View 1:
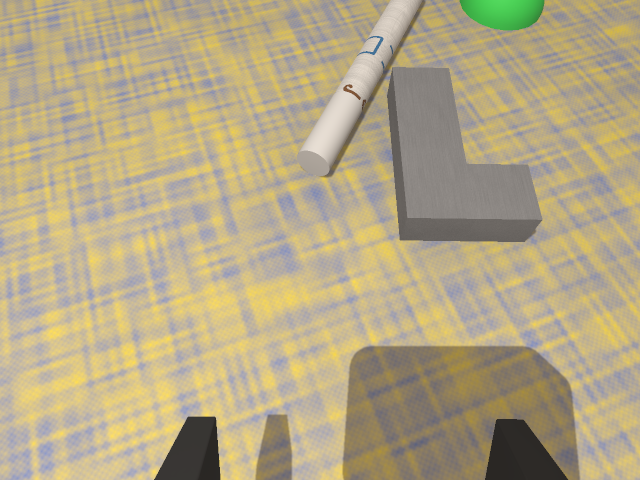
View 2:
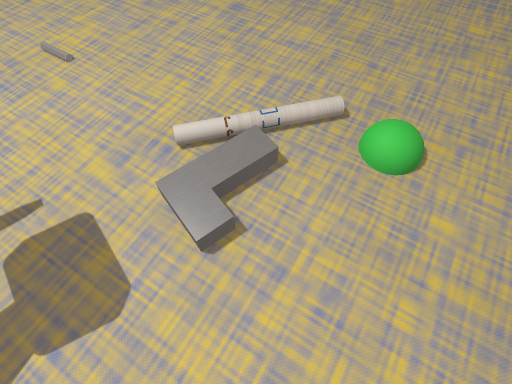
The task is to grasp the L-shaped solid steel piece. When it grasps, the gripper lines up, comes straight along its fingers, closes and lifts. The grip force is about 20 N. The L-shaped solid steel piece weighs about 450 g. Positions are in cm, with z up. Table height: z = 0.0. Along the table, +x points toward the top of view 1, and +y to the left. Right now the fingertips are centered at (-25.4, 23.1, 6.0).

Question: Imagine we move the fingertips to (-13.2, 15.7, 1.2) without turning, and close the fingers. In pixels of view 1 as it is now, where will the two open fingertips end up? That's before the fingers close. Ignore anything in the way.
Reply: (432, 164) and (571, 167)

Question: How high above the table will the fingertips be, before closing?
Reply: 1.2 cm

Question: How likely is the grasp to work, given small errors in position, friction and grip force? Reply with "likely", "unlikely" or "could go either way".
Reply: unlikely

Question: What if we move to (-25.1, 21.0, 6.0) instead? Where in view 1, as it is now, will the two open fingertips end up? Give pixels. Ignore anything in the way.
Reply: (310, 441) and (577, 444)

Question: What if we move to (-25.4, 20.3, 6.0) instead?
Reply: (340, 452) and (609, 454)
